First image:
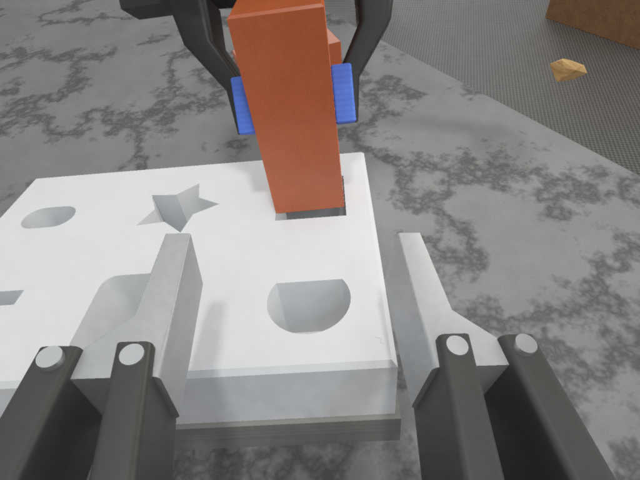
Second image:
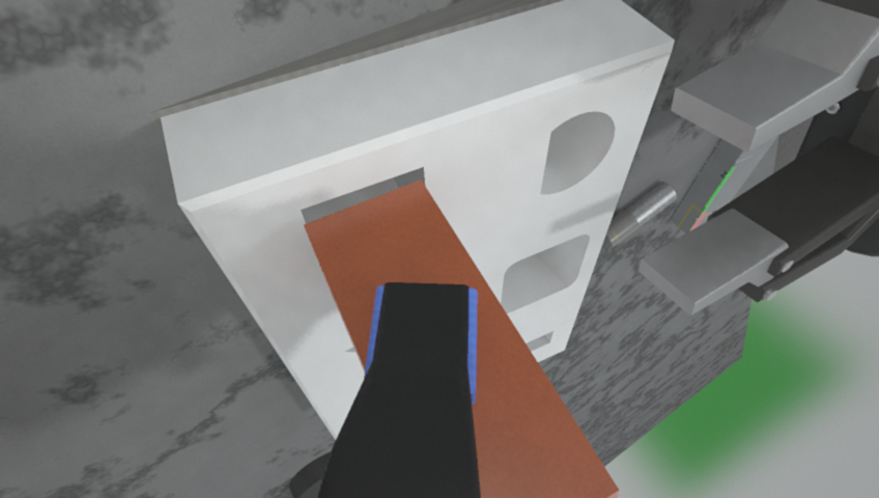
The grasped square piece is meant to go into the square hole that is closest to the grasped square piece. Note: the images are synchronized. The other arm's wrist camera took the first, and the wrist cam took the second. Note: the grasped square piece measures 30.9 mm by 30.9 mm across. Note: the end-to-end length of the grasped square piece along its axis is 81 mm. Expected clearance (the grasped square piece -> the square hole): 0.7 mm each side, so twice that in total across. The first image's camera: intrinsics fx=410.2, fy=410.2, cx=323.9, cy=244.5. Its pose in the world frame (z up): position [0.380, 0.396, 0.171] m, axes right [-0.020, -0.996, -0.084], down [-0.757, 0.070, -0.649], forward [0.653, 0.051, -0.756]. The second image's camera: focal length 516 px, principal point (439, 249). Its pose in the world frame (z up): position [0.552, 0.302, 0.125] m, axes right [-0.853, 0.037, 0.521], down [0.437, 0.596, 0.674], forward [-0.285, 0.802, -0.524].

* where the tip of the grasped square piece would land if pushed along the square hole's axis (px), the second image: (368, 230)
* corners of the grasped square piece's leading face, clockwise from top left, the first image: (281, 176), (339, 170), (342, 207), (278, 213)
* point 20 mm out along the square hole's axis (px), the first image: (306, 160)
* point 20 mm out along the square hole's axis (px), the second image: (400, 284)
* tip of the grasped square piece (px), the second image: (371, 237)
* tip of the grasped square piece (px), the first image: (310, 190)
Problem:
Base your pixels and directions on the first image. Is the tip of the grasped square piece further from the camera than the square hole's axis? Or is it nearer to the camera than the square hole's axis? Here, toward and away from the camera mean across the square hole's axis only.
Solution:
further
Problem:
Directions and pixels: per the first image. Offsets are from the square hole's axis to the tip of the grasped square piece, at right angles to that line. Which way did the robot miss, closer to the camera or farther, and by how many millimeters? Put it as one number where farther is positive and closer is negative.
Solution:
+1.3 mm
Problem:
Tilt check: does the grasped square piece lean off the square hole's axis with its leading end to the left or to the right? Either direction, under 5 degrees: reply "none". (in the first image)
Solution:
none
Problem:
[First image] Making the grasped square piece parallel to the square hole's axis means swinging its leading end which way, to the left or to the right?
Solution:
left
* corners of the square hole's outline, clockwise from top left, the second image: (300, 209), (423, 166), (430, 243), (328, 282)
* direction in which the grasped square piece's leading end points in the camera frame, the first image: [0.11, 0.72, 0.69]
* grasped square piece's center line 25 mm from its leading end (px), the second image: (409, 310)
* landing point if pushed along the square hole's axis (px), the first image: (311, 195)
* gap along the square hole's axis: 2.5 mm
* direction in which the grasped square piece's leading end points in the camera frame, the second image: [-0.44, -0.73, 0.53]
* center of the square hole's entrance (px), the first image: (311, 196)
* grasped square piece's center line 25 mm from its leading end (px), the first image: (302, 144)
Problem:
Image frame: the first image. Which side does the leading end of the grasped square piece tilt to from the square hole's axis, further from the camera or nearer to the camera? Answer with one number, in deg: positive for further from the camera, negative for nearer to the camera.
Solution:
1
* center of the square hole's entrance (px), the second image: (373, 228)
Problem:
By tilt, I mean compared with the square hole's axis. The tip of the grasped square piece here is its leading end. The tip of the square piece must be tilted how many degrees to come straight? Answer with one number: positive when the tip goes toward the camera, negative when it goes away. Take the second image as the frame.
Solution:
-2°
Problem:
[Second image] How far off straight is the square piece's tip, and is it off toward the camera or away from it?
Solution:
2°, toward the camera
